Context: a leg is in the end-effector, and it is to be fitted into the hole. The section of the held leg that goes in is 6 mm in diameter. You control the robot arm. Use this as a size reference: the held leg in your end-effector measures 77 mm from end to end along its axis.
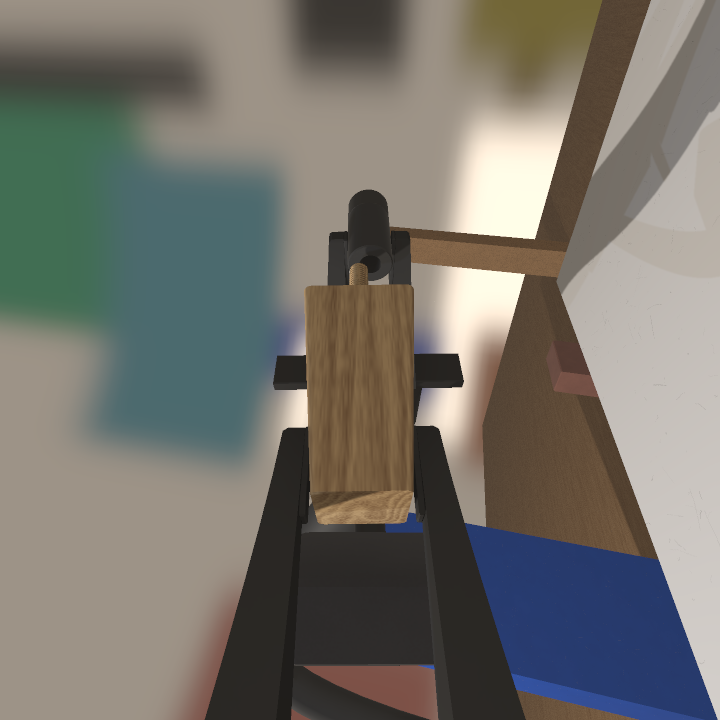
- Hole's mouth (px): (370, 264)
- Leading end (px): (358, 269)
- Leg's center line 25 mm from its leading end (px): (359, 326)
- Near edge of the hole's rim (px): (370, 255)
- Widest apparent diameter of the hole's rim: 22 px
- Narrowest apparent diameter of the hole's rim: 17 px
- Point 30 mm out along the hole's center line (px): (372, 331)
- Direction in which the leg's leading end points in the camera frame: [-0.01, -0.78, 0.62]
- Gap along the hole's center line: 4.3 mm
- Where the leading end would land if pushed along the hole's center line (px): (358, 261)
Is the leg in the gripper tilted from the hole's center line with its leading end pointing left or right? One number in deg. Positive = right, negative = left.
0
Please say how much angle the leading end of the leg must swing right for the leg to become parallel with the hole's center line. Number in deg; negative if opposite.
0
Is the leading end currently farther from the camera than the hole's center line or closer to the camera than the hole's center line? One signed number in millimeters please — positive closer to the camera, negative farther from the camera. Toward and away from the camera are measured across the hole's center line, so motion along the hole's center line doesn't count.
+1.4
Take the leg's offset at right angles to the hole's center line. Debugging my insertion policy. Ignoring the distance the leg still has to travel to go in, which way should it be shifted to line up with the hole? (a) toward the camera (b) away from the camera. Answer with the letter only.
b
